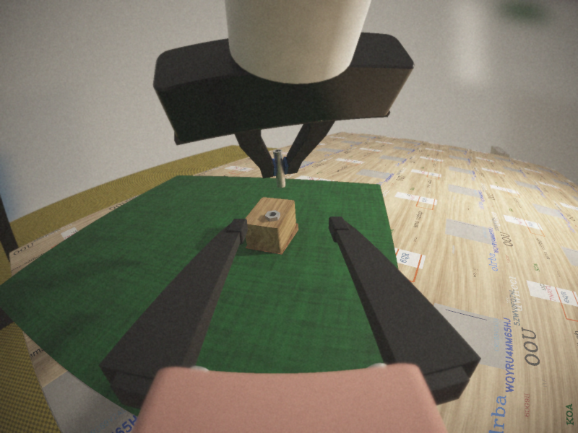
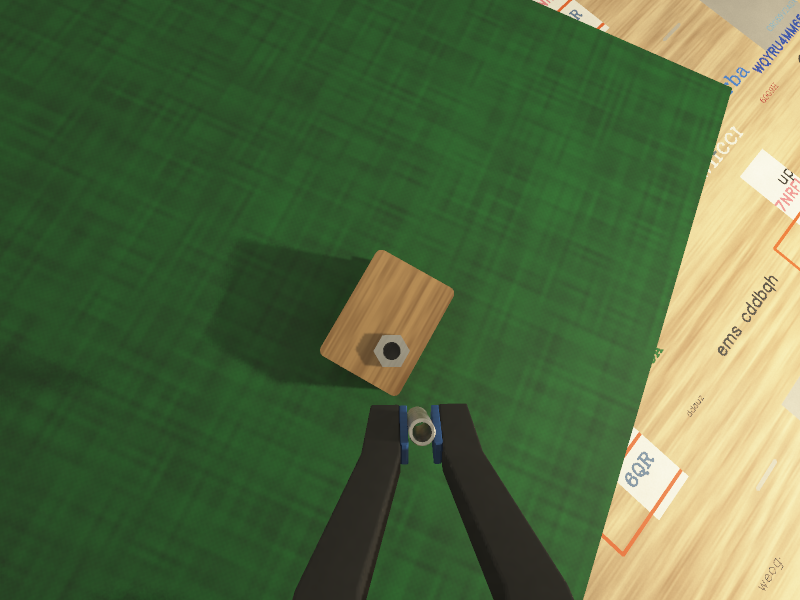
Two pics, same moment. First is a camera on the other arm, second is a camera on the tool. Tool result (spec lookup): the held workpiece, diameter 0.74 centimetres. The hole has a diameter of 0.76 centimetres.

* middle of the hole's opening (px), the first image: (272, 214)
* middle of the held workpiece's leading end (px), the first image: (281, 185)
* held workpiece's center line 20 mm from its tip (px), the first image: (278, 164)
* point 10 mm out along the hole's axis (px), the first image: (271, 205)
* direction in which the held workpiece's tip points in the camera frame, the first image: [0.08, 0.83, 0.55]
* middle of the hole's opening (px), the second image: (391, 351)
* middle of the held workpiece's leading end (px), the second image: (417, 417)
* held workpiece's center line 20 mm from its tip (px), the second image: (420, 426)
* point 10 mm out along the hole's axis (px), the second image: (391, 350)
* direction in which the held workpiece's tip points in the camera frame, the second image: [-0.01, 0.12, 0.99]
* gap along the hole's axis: 41.0 mm
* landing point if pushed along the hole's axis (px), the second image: (412, 405)
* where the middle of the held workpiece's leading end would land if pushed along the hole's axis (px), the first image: (285, 225)

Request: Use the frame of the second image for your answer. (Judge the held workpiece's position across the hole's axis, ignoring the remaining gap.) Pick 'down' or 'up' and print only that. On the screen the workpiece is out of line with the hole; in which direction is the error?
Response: down

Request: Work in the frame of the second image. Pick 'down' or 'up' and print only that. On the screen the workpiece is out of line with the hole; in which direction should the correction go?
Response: up

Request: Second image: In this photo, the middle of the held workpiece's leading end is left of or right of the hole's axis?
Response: right

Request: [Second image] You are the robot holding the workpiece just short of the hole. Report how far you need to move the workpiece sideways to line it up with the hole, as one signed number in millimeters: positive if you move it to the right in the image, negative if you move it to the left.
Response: -8.7 mm

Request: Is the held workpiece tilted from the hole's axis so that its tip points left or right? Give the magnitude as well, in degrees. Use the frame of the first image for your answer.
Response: 0°
